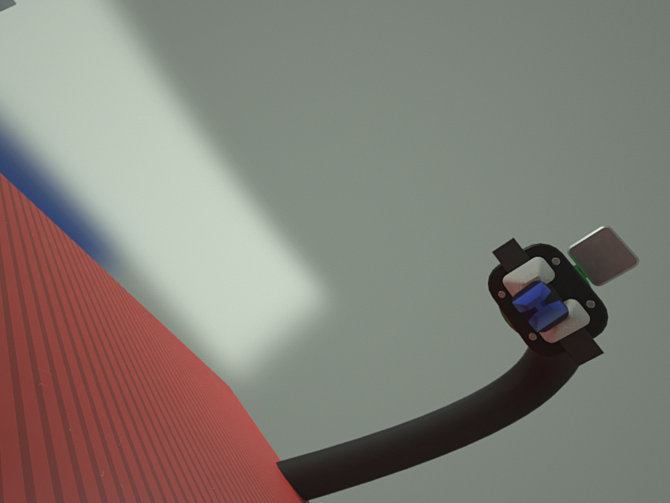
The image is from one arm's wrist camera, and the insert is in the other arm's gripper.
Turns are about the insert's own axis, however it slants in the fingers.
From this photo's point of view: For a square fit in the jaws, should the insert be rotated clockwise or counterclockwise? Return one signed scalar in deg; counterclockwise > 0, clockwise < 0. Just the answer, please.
-4

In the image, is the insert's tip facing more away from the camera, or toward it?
Toward
